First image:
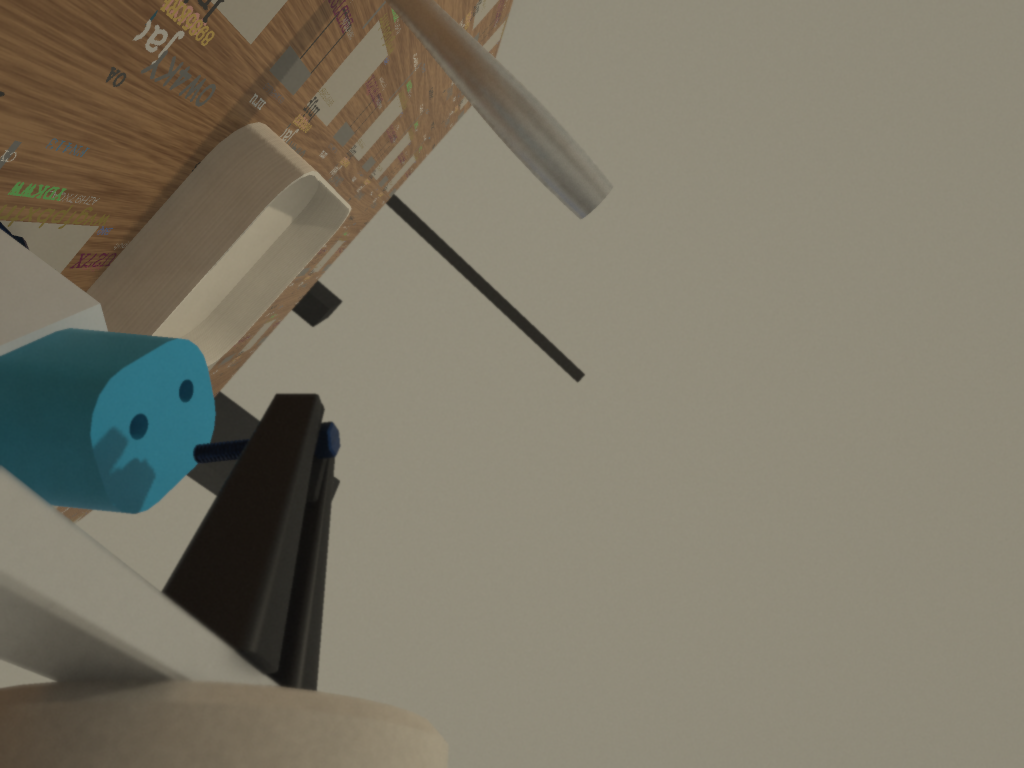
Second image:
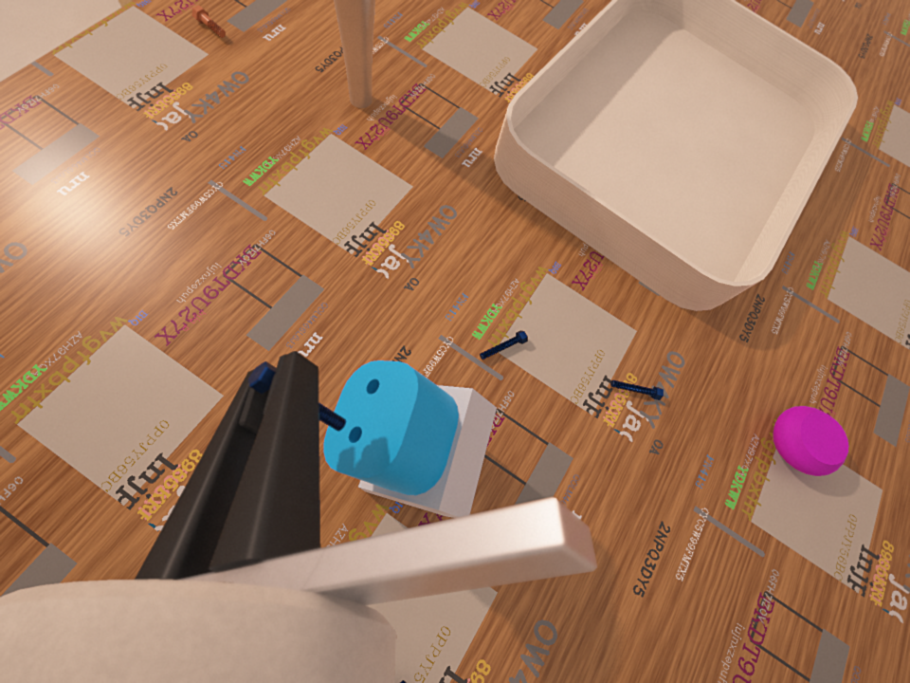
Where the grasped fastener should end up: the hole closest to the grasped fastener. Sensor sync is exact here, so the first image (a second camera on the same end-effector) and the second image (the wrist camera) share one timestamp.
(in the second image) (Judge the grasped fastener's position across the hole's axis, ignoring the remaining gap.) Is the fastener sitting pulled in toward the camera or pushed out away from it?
Pulled in toward the camera, 5.0 mm.
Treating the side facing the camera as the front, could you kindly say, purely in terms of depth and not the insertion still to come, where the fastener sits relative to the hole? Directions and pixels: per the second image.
In front of it
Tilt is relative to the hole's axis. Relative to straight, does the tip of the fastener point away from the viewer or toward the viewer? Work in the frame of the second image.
toward
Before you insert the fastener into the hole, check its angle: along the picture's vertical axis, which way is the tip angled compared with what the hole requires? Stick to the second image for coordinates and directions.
Down
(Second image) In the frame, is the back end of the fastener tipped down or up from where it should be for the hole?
up
